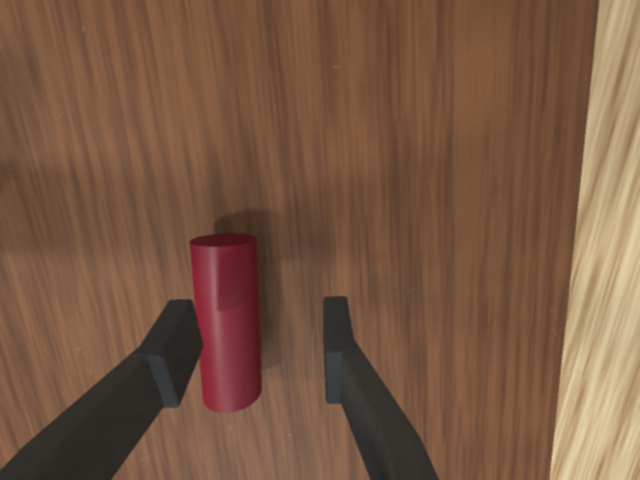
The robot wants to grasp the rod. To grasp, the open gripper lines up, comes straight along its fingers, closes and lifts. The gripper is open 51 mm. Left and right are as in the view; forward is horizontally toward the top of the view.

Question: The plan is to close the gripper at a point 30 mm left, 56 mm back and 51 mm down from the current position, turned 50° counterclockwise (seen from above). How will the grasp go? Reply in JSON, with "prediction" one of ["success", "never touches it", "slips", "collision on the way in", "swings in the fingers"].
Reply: {"prediction": "collision on the way in"}
